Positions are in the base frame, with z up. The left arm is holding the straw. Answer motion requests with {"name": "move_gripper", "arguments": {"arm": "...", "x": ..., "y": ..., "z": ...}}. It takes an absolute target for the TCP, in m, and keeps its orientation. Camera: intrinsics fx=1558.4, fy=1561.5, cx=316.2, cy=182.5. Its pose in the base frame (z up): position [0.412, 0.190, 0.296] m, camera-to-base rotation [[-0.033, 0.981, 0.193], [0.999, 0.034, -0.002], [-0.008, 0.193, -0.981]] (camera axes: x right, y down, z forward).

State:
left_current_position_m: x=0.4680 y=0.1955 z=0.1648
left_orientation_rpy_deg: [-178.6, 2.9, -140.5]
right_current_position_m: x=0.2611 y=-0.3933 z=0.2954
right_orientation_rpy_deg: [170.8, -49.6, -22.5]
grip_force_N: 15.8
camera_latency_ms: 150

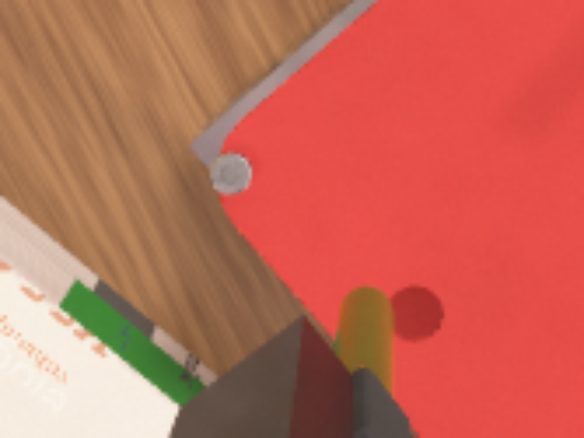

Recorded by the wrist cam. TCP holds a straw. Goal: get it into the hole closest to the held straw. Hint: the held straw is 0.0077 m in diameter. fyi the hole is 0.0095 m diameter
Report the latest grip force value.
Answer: 15.8 N
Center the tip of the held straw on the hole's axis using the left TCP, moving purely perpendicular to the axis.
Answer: {"name": "move_gripper", "arguments": {"arm": "left", "x": 0.4742, "y": 0.2027, "z": 0.1656}}
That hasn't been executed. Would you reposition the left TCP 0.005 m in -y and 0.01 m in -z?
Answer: {"name": "move_gripper", "arguments": {"arm": "left", "x": 0.4680, "y": 0.1905, "z": 0.1548}}
